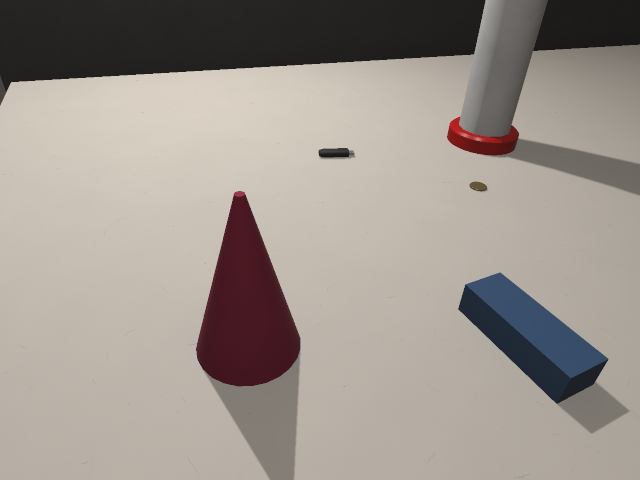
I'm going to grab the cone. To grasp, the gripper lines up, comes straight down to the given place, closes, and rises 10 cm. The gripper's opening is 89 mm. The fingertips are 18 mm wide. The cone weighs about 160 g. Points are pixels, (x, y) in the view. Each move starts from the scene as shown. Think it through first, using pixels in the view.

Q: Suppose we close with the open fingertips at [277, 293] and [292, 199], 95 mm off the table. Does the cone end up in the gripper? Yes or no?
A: Way in: clear.
Between the pads: nothing. They close 8 mm to the side of it.
Answer: No

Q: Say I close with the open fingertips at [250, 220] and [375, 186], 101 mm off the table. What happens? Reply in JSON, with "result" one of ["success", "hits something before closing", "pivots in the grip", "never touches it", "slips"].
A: Way in: a finger hits the cone at [235, 192].
Answer: {"result": "hits something before closing"}

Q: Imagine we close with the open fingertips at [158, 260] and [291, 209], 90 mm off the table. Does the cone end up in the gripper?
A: Way in: clear.
The fingers overlap it by 29 mm from their tips.
Width at the pads: 21 mm
Once gripped, the pads press on it about 15° from head-on.
Weight: about 160 g
Center of mass: [246, 309], 5 mm horizontally from the middle of where it's gripped
The pads can hold that.
Answer: Yes

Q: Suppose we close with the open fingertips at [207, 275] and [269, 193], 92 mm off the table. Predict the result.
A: Way in: clear.
The fingers overlap it by 27 mm from their tips.
Width at the pads: 21 mm
Once gripped, the pads press on it about 15° from head-on.
Weight: about 160 g
Center of mass: [246, 309], 1 mm horizontally from the middle of where it's gripped
The pads can hold that.
Answer: It's held firmly, and lifts cleanly.

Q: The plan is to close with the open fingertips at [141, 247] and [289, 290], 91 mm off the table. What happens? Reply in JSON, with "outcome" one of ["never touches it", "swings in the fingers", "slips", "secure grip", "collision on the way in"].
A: Way in: clear.
Between the pads: nothing. They close 14 mm to the side of it.
Answer: {"outcome": "never touches it"}
